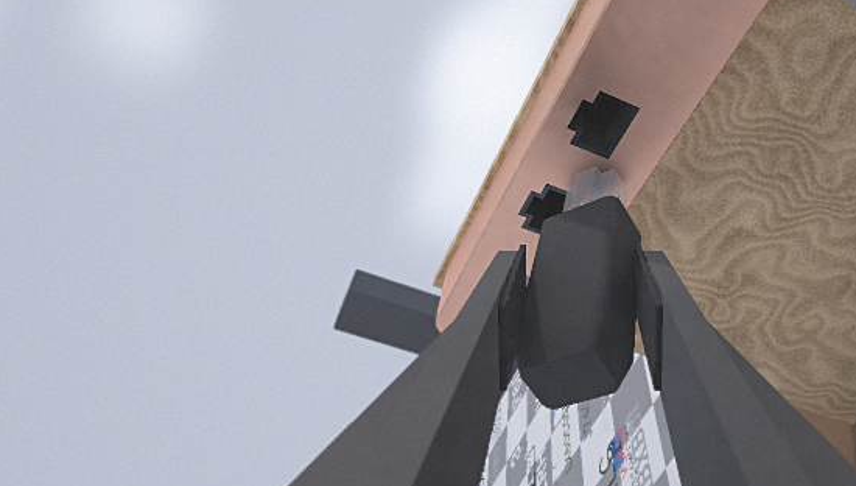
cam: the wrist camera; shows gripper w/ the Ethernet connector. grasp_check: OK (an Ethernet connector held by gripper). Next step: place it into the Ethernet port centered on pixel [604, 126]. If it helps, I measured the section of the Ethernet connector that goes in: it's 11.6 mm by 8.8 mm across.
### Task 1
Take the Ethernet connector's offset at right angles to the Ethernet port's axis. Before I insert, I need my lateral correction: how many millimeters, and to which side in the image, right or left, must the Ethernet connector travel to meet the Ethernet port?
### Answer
1.8 mm, right
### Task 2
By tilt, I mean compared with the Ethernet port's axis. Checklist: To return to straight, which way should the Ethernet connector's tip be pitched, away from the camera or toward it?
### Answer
The tip should be pitched 3° toward the camera.
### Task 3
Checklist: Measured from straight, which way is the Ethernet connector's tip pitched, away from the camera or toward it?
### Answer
The tip is pitched 3° away from the camera.
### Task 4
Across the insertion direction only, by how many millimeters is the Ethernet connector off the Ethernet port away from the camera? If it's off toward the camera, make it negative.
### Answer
+15.7 mm
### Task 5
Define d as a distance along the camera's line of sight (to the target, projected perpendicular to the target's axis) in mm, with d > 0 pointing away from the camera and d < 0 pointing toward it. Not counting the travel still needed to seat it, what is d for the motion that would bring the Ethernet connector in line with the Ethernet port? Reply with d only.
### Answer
-15.7
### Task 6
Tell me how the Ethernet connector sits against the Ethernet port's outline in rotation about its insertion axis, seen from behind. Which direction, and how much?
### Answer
Clockwise, 35 degrees
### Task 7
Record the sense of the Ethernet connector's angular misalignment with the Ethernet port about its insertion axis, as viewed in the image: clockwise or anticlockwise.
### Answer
clockwise
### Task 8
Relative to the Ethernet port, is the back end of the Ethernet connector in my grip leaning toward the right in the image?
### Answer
No
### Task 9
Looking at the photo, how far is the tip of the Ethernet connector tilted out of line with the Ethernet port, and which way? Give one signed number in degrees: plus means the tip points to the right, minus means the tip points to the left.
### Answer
6°
